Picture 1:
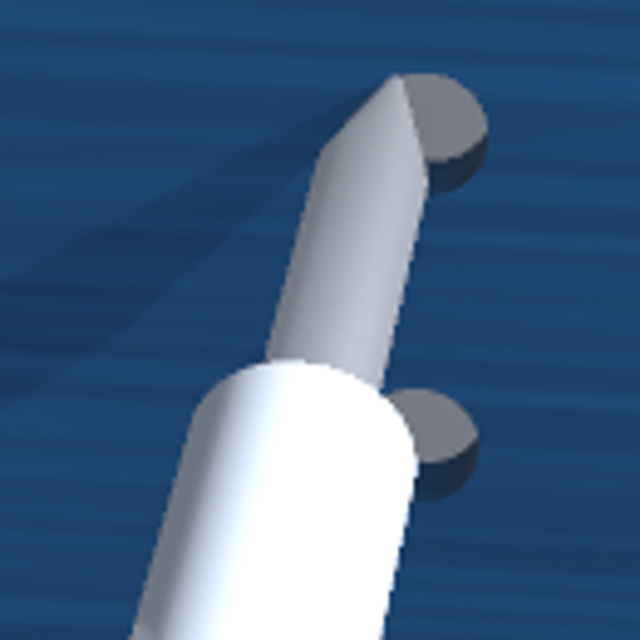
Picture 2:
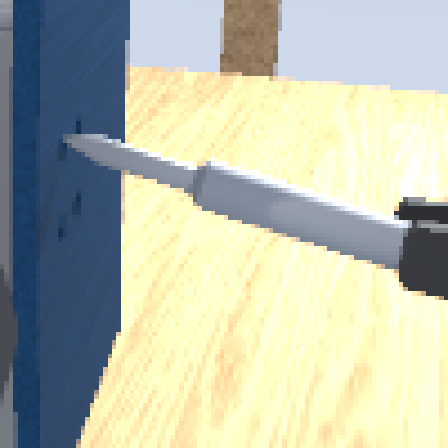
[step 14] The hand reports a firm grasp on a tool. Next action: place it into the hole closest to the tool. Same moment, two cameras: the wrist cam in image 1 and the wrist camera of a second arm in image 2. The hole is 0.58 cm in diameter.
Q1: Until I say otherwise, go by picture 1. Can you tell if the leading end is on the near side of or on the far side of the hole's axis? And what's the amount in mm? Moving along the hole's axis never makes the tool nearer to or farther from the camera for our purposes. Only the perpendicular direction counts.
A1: 2.1 mm to the near side

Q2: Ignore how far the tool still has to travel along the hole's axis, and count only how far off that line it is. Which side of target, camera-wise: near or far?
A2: Near.
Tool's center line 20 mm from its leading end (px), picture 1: [327, 351]
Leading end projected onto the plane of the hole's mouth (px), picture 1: [395, 81]
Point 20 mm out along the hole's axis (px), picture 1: [385, 307]
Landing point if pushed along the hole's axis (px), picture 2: [62, 138]
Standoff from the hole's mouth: 0.2 mm
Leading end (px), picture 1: [394, 83]

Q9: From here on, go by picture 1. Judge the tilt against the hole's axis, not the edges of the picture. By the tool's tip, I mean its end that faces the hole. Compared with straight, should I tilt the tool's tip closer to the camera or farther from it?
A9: Farther from the camera.

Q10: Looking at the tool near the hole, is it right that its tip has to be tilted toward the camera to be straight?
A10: No
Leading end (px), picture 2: [63, 138]
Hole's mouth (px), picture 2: [63, 149]
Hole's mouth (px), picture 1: [423, 135]
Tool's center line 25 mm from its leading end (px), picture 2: [194, 180]
